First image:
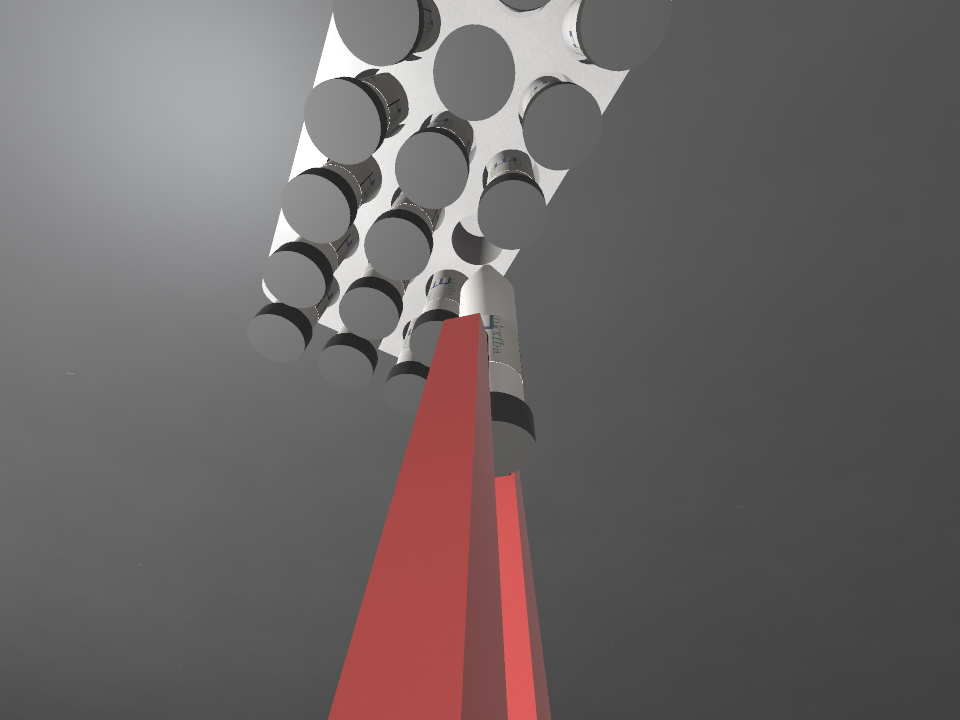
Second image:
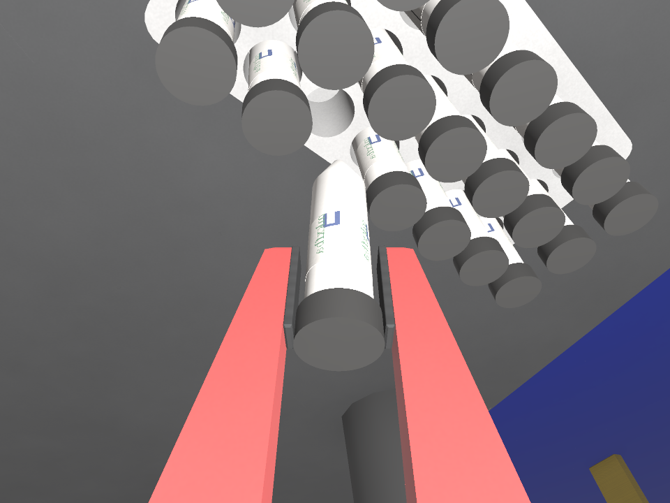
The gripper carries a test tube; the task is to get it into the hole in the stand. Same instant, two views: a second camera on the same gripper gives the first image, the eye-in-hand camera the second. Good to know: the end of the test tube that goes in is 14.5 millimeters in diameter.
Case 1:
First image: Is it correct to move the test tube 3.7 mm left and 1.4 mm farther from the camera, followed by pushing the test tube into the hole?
No. Swing the test tube's tail end 3 deg left and 7 deg closer to the camera, pivoting on its tip. Then make that move, and slide it straight in.
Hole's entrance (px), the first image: (477, 240)
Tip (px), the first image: (486, 269)
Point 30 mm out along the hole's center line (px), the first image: (472, 278)
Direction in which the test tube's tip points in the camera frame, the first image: [0.01, -0.68, 0.74]
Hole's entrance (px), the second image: (327, 112)
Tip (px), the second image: (338, 164)
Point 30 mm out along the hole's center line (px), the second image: (340, 160)
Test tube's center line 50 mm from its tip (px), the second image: (338, 293)
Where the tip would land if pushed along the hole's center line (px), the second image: (328, 123)
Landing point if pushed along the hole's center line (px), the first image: (489, 237)
